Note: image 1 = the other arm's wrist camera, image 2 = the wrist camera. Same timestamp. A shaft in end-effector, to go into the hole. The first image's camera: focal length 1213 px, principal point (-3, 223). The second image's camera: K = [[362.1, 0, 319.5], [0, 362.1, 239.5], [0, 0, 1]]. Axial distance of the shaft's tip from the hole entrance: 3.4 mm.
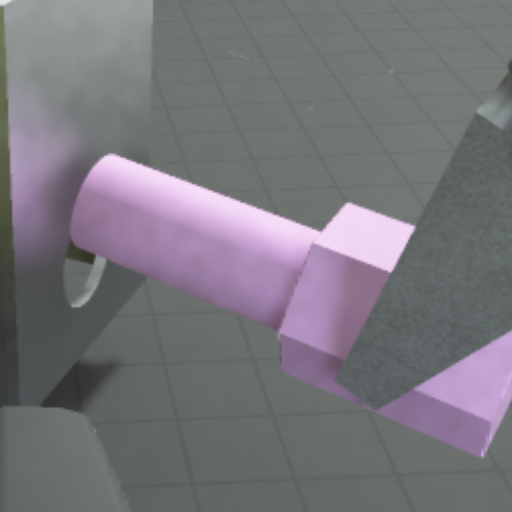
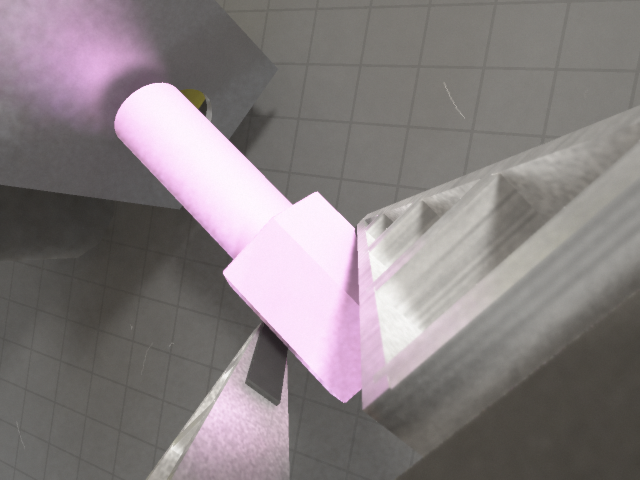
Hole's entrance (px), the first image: (87, 255)
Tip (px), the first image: (96, 201)
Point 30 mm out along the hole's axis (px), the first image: (189, 280)
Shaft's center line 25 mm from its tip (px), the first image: (180, 234)
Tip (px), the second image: (150, 115)
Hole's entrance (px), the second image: (181, 123)
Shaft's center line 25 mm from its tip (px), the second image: (197, 164)
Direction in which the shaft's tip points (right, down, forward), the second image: [-0.70, -0.71, 0.11]
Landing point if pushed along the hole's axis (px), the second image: (144, 110)
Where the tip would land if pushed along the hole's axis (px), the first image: (84, 198)
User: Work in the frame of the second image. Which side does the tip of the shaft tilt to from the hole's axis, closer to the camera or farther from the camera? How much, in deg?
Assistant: 8° closer
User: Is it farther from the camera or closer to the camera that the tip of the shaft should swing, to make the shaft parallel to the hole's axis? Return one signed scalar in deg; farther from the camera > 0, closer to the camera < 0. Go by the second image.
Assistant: 8
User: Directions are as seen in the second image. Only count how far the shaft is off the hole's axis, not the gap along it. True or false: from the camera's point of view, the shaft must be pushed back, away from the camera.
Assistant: True
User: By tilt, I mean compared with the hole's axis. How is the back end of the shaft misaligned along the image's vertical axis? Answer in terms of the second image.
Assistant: Tilted down
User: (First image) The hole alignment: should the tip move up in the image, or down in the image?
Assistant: Down
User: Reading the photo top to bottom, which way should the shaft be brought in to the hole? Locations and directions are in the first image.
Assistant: Toward the bottom
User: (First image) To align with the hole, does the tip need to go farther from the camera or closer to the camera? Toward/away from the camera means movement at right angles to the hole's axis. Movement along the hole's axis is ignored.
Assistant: Farther
